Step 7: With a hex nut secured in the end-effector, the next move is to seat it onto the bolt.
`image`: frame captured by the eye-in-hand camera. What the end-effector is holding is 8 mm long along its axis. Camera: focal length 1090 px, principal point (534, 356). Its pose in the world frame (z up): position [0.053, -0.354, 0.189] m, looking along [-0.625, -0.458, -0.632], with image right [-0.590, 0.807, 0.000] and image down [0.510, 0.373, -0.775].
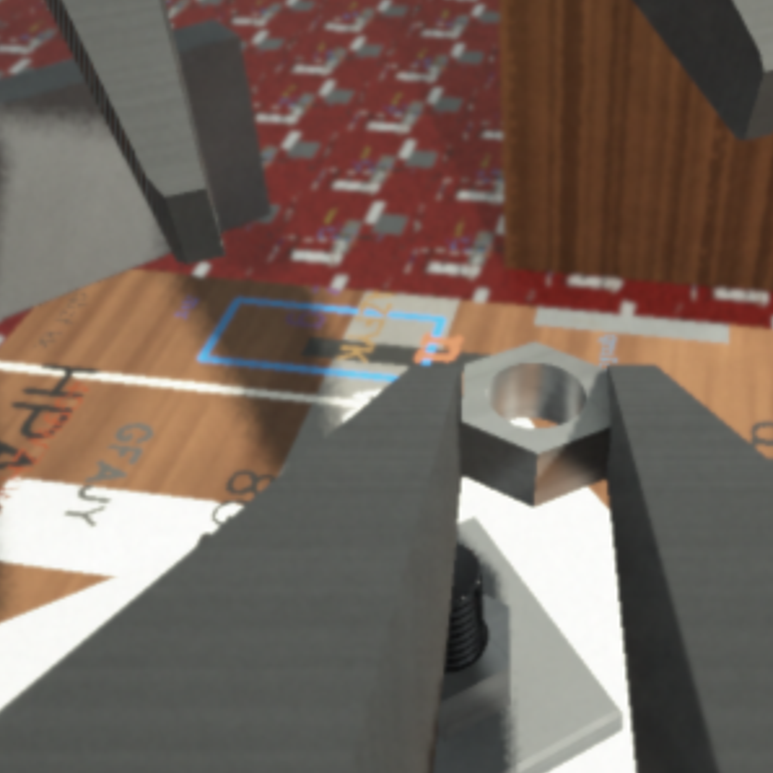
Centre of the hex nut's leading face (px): (531, 450)
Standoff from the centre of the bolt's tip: 13.9 mm
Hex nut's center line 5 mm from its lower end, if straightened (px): (531, 418)
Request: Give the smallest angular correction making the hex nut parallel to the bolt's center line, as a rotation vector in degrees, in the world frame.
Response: [3, 2, 0]
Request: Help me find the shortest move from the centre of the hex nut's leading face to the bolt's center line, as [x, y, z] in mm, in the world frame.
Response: [11.1, -5.3, 0.0]
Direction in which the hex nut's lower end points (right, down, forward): [-0.06, 0.78, 0.63]
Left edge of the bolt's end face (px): (399, 572)
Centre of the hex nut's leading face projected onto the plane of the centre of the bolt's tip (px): (532, 532)
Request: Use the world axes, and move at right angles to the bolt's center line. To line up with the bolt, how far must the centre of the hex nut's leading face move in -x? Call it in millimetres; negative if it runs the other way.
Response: -11.1
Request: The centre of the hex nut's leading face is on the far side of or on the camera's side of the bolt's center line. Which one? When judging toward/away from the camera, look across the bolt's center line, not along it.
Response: Far side
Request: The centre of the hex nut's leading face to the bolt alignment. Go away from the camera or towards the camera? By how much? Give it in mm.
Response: Towards, 5.1 mm
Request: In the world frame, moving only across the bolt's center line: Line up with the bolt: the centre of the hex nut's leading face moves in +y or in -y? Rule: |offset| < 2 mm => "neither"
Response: -y
